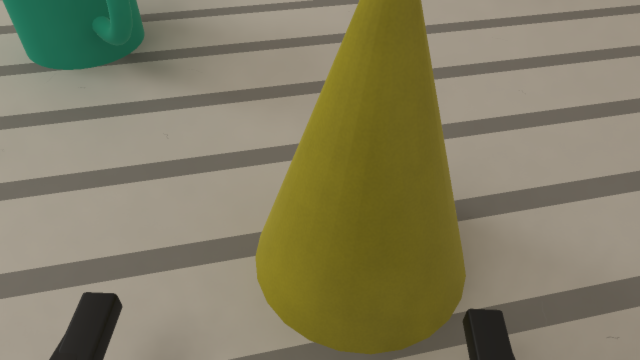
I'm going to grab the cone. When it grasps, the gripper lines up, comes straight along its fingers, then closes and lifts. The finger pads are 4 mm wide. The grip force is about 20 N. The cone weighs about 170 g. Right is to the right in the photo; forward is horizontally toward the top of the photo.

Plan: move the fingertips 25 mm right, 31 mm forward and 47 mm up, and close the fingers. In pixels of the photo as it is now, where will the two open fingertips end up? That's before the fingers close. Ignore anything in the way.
[207, 91] and [583, 104]

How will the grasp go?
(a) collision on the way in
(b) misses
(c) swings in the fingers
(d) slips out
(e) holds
d

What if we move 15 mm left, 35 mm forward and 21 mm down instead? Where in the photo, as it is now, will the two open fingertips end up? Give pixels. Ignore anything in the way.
[123, 244] and [387, 255]
